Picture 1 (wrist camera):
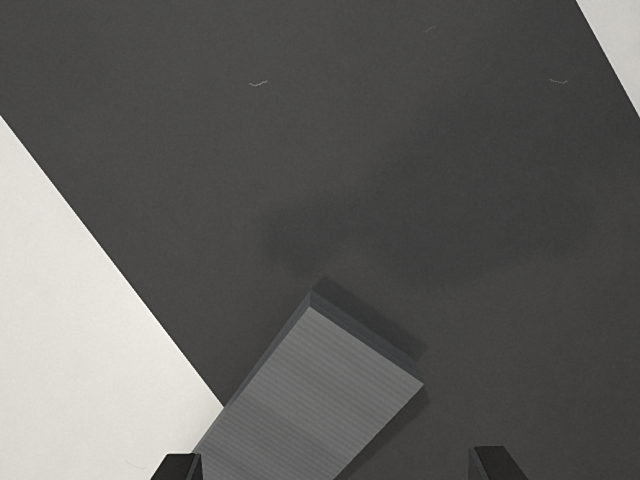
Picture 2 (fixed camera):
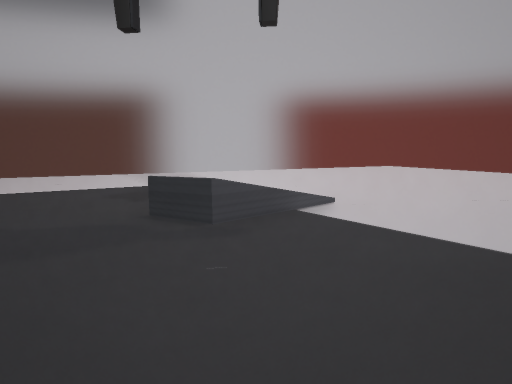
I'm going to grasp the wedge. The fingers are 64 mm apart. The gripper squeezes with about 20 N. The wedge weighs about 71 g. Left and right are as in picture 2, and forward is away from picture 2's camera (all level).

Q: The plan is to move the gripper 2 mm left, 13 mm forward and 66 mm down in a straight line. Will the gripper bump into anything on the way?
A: No
